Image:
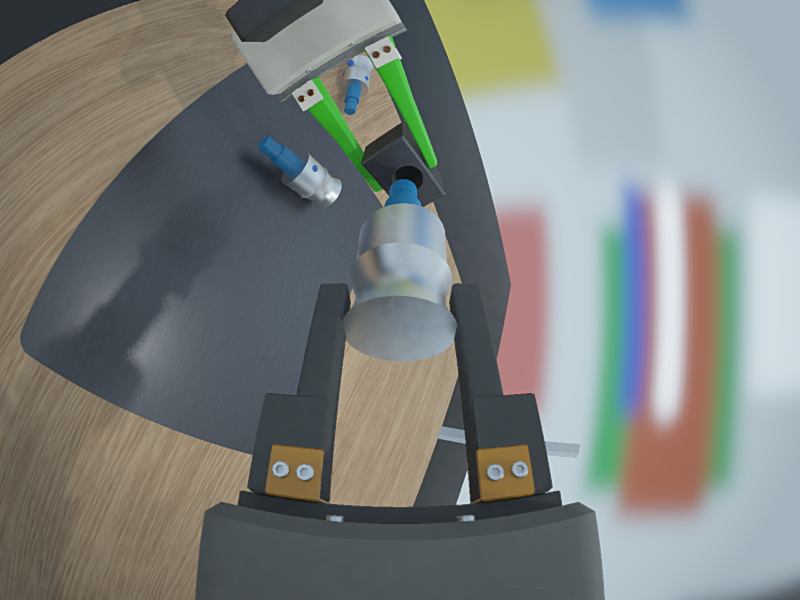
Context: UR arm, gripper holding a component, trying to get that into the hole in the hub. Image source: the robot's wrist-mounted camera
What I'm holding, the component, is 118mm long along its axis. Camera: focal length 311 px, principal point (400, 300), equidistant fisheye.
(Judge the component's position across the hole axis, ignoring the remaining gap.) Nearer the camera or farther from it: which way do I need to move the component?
Nearer the camera.
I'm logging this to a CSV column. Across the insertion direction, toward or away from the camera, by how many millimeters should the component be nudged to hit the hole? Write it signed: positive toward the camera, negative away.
3.4
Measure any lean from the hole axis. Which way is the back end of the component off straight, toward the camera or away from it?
Away from the camera, by 3°.
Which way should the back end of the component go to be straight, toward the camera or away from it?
Toward the camera, by 3°.
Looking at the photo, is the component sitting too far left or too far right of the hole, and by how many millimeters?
Too far left, 3.7 mm
